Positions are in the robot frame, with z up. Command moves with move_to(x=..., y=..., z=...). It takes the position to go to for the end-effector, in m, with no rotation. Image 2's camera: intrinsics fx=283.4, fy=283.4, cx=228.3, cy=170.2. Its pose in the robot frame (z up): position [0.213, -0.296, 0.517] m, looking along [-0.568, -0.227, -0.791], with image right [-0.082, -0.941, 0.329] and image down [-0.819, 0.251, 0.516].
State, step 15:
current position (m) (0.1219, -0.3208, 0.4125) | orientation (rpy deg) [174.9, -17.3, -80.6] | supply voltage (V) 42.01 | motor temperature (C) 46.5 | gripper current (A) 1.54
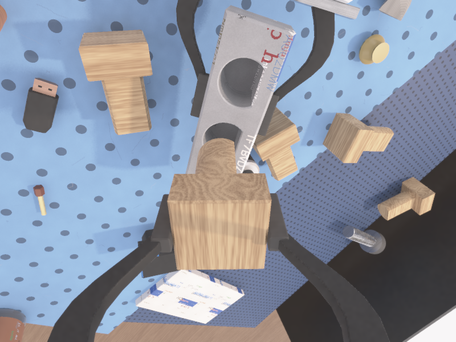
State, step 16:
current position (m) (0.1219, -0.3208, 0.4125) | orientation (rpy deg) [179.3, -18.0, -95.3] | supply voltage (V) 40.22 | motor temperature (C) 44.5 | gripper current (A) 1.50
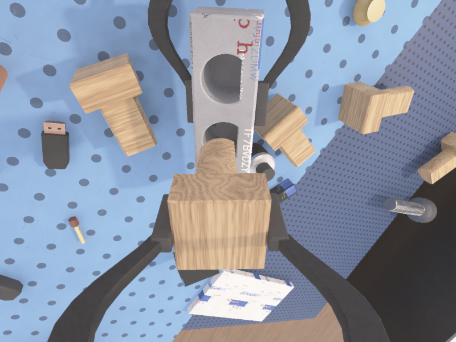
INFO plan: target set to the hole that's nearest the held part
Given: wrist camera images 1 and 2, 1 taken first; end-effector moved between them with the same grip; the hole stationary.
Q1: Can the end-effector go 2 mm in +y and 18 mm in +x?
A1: move_to(x=0.1399, y=-0.3188, z=0.4125)
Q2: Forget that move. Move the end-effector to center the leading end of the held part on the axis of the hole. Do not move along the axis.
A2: move_to(x=0.1218, y=-0.3209, z=0.4125)
